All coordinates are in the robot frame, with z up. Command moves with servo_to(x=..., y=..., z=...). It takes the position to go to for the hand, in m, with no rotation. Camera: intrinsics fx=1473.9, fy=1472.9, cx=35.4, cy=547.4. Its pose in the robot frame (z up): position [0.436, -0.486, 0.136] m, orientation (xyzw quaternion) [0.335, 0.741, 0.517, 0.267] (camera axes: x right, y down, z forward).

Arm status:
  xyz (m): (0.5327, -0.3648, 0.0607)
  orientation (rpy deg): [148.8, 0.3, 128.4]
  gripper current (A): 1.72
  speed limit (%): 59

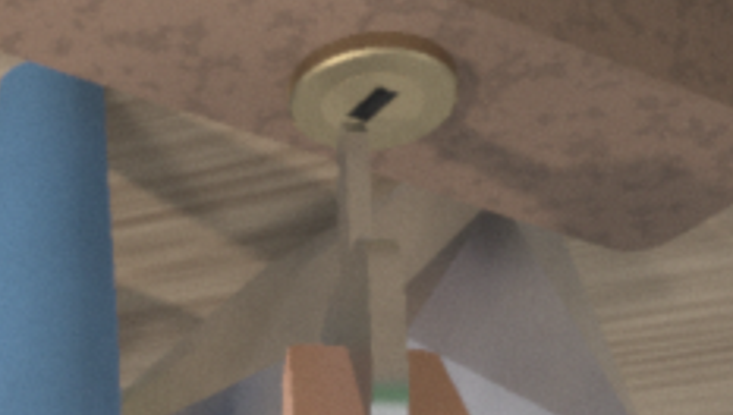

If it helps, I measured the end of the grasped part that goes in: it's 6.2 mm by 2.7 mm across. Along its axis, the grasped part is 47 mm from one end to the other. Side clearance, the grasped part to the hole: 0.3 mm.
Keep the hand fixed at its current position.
servo_to(x=0.5327, y=-0.3648, z=0.0607)
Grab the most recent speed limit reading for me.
59%
